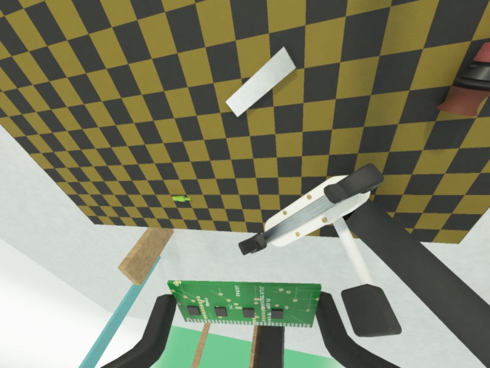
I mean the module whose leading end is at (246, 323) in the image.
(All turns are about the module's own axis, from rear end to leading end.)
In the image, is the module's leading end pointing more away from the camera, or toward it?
away
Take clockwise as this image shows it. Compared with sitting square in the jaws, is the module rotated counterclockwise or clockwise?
clockwise
